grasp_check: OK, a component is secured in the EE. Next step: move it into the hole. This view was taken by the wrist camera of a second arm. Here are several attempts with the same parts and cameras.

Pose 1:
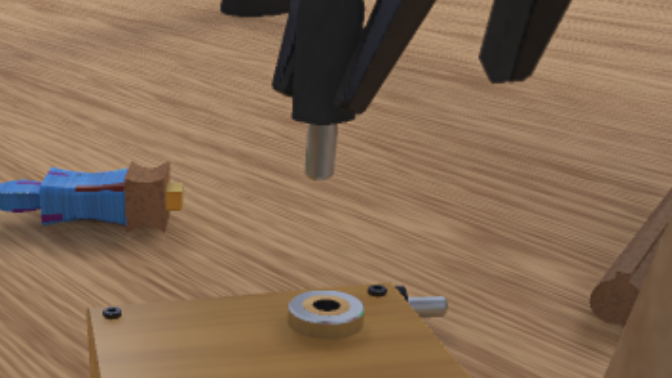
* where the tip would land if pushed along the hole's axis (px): (308, 320)

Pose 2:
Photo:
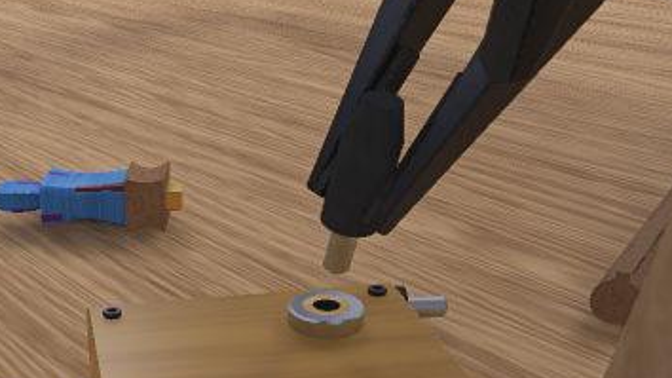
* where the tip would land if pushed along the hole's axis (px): (331, 305)

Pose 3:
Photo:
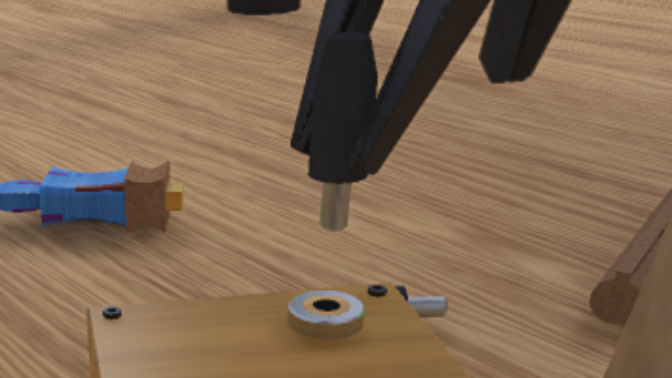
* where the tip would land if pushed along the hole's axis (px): (326, 305)

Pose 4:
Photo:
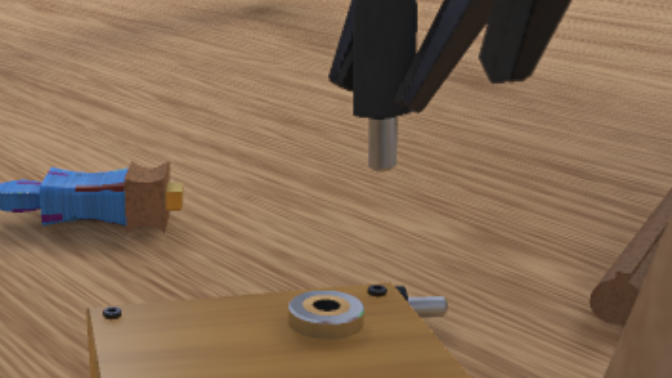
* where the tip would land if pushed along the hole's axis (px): (368, 295)

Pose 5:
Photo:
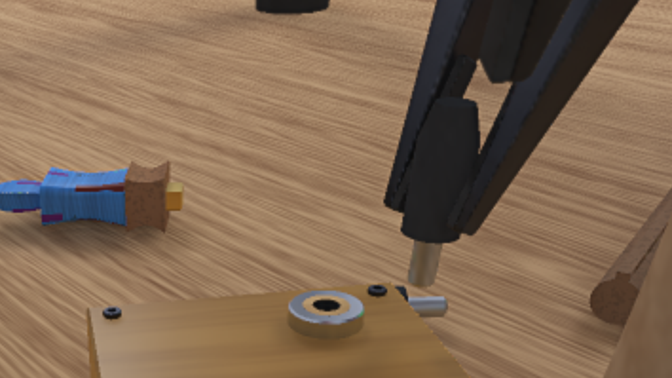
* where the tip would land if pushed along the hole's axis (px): (416, 307)

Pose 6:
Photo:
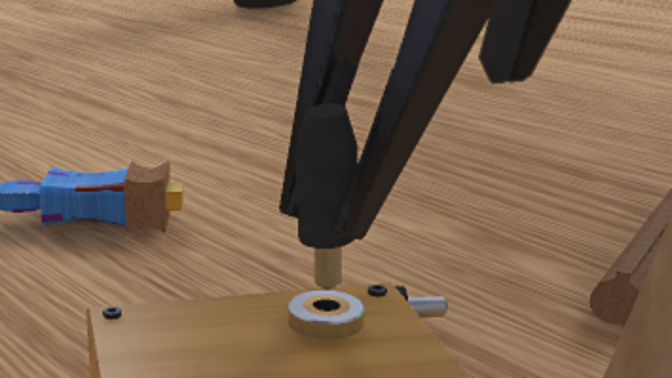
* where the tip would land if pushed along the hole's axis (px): (326, 307)
